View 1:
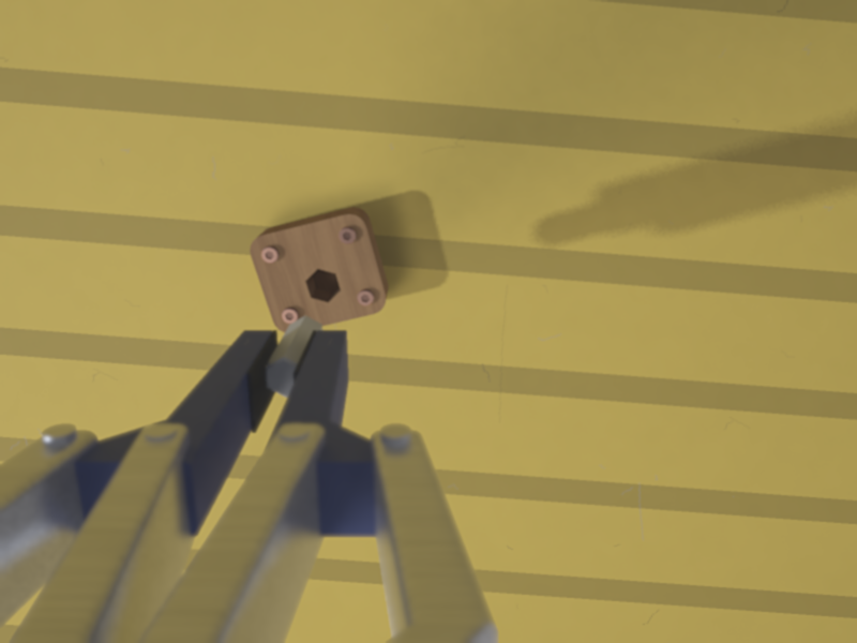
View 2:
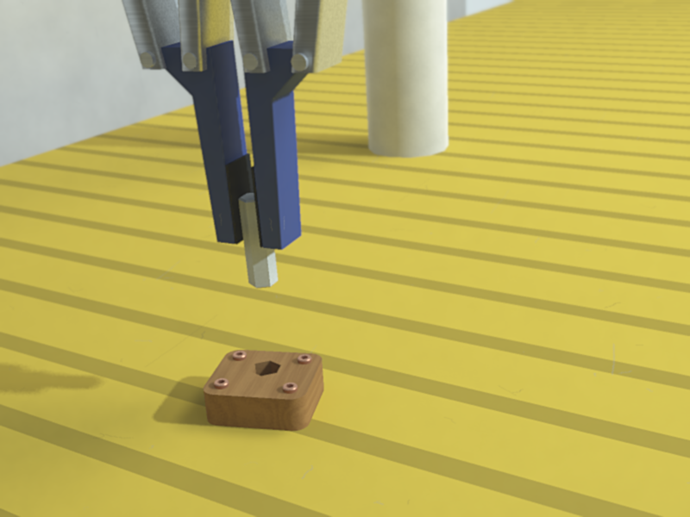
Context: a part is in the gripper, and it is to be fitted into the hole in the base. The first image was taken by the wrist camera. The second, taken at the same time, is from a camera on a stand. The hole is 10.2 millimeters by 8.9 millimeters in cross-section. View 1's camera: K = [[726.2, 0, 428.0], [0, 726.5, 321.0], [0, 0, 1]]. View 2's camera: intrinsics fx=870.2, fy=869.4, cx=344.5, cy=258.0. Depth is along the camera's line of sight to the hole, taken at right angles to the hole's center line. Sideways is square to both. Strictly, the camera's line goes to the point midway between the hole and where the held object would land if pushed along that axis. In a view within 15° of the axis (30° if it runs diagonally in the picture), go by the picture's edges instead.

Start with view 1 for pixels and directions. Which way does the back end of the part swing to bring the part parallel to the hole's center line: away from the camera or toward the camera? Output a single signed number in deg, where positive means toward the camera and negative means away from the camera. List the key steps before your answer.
Leading end at [307, 332]
20 mm back along its center line: [292, 362]
If it were straight, that would be at [291, 364]
The difference has a component of 1.7 px toward the camera
At about 4.19 px/mm, that's 1.7 / 4.19 = 0.4 mm
Its back end leans asin(0.4 / 20) = 1° that way, so its leading end points away from the camera
Answer: -1
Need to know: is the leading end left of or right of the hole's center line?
Right
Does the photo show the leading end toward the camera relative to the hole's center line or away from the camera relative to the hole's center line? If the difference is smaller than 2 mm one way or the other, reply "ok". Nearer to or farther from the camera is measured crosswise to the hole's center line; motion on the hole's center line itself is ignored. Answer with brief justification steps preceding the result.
View 1: leading end at [307, 332], hole at [323, 285]
View 2: leading end at [263, 283], hole at [265, 368]
Let g be the gap along the axis, d the offset away from view 1's camera, and s the offset to the right in view 1
s ≈ 1.7 mm
In view 1 it looks 12.0 mm out along the axis: 0.32 g + 0.95 d - 0.01 s = 12.0
In view 2 it looks 26.4 mm out along the axis: 0.88 g + 0.23 d + 0.42 s = 26.4
Solving: g = 28.4 mm, d = 3.1 mm
Answer: Away
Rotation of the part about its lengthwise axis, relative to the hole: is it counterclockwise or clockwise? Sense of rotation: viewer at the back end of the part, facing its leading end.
Clockwise
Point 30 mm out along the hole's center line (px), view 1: [304, 321]
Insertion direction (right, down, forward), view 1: [0.01, -0.33, 0.94]
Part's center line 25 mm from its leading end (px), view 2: [254, 208]
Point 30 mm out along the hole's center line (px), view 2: [257, 283]
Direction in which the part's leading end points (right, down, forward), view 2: [0.07, 0.92, 0.38]
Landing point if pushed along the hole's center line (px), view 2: [271, 363]
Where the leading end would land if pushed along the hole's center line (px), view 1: [323, 297]
